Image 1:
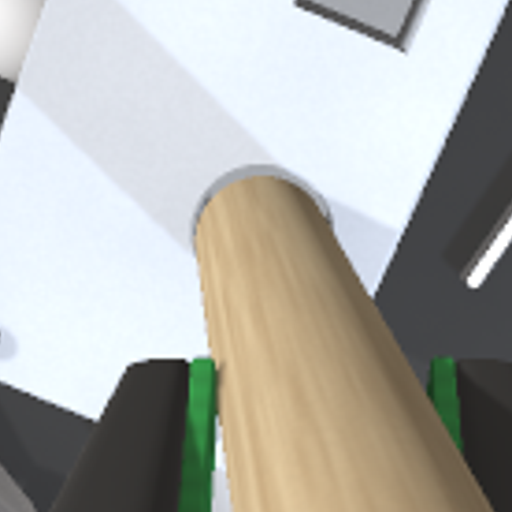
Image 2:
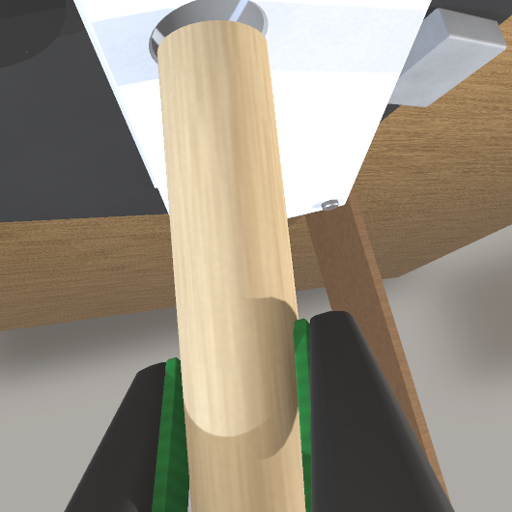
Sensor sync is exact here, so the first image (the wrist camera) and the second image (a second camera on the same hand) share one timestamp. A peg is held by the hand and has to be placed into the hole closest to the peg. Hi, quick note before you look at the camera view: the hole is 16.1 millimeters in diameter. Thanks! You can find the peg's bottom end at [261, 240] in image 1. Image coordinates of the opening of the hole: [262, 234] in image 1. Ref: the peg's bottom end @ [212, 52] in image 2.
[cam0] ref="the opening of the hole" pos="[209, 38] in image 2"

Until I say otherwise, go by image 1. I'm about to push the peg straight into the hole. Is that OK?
Not yet. Tilt the peg's rear end 8.9 deg to the left, pivoting on its leading end. Then slide it straight in.
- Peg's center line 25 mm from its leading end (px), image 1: [288, 320]
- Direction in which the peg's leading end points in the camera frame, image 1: [-0.16, -0.28, 0.95]
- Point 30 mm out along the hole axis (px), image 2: [261, 237]
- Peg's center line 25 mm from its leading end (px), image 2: [229, 226]
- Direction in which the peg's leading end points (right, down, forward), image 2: [-0.09, -0.98, 0.19]
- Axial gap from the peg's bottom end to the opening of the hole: 2.3 mm
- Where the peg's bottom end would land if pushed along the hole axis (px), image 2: [209, 38]
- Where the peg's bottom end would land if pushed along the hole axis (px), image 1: [262, 234]
